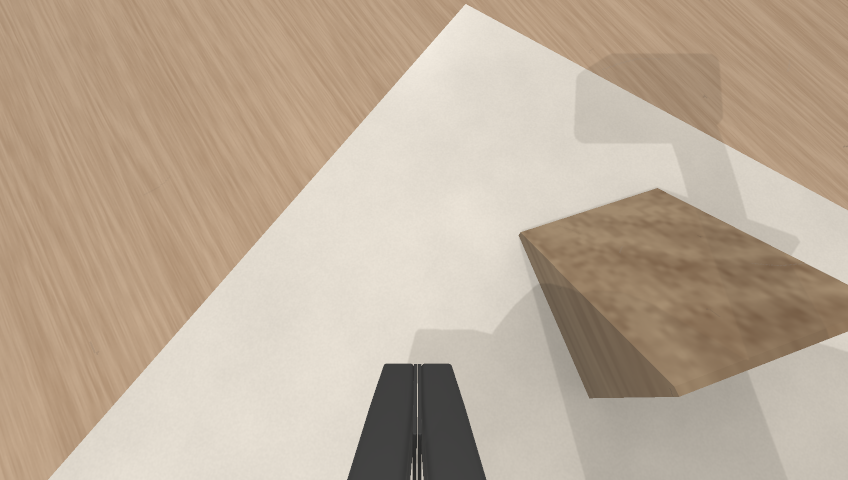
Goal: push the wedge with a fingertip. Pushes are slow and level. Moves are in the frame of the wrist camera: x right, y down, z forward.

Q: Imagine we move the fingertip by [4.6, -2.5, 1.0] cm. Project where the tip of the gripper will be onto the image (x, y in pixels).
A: [575, 290]

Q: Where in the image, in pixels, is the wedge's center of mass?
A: [662, 299]

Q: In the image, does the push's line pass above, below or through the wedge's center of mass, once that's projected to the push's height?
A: Above it

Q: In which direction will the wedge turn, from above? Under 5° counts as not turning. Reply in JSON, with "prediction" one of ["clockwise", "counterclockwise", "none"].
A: {"prediction": "clockwise"}
